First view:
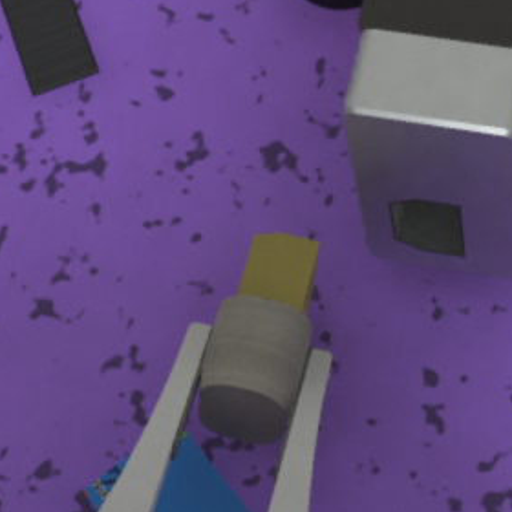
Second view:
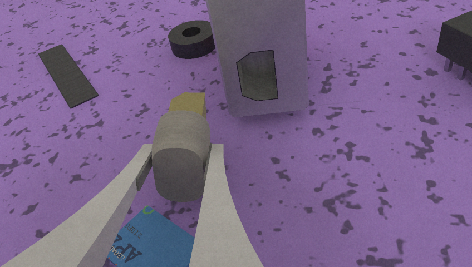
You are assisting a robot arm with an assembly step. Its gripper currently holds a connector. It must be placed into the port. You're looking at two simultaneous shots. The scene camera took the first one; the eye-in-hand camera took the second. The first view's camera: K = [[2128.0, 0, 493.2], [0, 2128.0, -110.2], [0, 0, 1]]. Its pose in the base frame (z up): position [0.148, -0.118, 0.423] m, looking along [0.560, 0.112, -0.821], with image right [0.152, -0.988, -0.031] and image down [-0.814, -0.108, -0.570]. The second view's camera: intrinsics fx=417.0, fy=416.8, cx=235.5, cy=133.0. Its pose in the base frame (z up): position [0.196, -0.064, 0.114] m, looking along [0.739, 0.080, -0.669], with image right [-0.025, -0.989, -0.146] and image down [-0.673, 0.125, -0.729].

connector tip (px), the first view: (284, 258)
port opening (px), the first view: (427, 226)
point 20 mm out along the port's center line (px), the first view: (408, 314)
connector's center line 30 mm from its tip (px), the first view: (248, 386)
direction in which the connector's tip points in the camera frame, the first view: [0.19, -0.77, 0.61]
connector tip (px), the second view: (189, 115)
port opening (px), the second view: (257, 77)
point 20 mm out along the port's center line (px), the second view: (259, 108)
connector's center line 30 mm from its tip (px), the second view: (180, 164)
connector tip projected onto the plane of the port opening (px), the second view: (191, 103)
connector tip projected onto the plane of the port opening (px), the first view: (293, 224)
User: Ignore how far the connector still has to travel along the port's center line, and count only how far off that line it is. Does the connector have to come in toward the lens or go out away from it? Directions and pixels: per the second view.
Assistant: in
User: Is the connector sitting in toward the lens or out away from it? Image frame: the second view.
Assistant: out
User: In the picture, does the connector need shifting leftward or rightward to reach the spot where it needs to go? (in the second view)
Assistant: It needs shifting rightward.
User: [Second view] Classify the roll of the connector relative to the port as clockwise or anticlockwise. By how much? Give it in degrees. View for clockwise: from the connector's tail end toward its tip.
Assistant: clockwise, 9°
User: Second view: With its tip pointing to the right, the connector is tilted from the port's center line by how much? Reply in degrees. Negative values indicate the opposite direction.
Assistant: 1
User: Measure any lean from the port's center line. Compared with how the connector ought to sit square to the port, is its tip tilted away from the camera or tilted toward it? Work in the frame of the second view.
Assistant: Away from the camera
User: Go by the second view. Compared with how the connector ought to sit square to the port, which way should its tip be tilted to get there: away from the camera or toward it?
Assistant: Toward it
